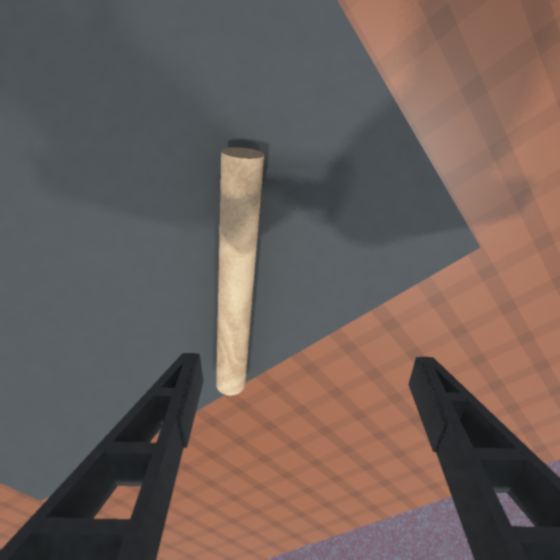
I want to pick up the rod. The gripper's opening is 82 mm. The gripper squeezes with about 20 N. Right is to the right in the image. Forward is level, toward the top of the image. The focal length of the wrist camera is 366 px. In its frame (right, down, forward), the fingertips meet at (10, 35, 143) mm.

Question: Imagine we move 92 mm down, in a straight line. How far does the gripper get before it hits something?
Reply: About 81 mm
